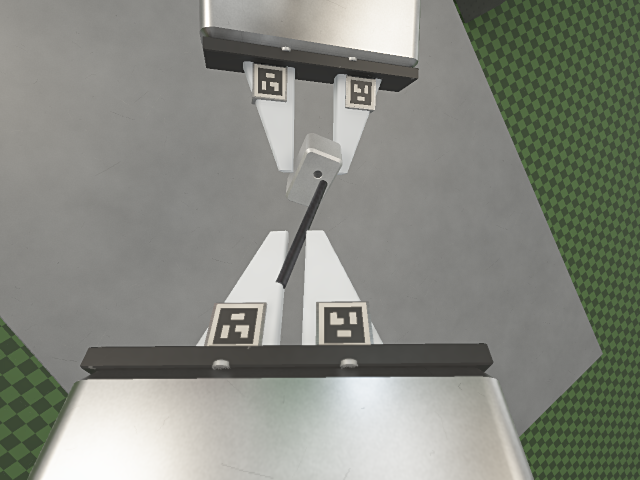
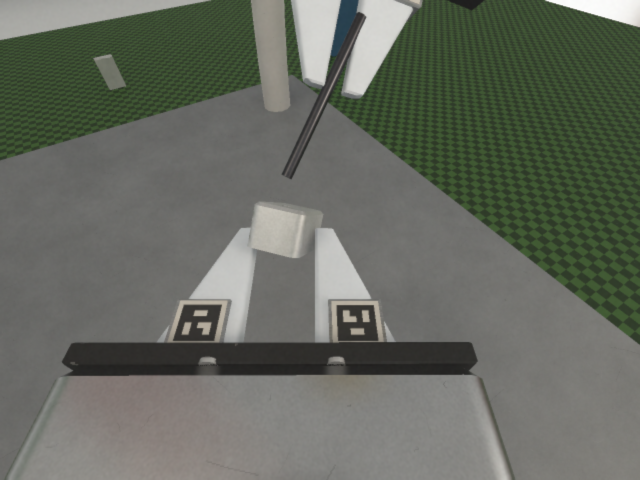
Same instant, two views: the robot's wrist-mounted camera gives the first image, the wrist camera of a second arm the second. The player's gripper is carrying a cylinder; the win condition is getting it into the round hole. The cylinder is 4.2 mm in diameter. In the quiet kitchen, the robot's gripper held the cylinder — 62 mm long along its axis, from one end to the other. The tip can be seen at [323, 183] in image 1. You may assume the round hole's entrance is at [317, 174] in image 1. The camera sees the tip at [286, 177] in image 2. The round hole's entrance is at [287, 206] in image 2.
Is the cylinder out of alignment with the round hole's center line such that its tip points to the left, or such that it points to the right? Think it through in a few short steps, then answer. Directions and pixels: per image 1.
Tip at [323, 183]
50 mm back along its center line: [290, 259]
If it were straight, that would be at [324, 263]
The difference has a component of 33.5 px to the left
At about 2.7 px/mm, that's 33.5 / 2.7 = 12.4 mm
Its back end leans asin(12.4 / 50) = 14° that way, so its tip points to the right
Final answer: Right
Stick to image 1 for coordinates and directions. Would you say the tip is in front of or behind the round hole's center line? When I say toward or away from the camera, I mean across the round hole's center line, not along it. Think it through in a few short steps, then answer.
Image 1: tip at [323, 183], round hole at [317, 174]
Image 2: tip at [286, 177], round hole at [287, 206]
Let g be the gap along the axis, d the offset away from image 1's camera, and s the offset to the right in image 1
s ≈ 2.7 mm
In image 1 it looks 4.3 mm out along the axis: 0.56 g + 0.83 d - 0.01 s = 4.3
In image 2 it looks 10.4 mm out along the axis: 1.0 g + 0.05 d - 0.01 s = 10.4
Solving: g = 10.5 mm, d = -1.9 mm
Final answer: In front
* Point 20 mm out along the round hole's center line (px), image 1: [317, 199]
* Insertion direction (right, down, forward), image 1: [0.00, -0.71, 0.70]
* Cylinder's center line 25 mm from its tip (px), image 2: [315, 114]
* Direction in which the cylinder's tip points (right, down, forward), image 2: [-0.44, 0.90, 0.08]
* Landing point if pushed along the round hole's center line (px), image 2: [281, 205]
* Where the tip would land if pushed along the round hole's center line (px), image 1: [323, 171]
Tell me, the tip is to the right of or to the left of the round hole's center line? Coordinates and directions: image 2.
Left
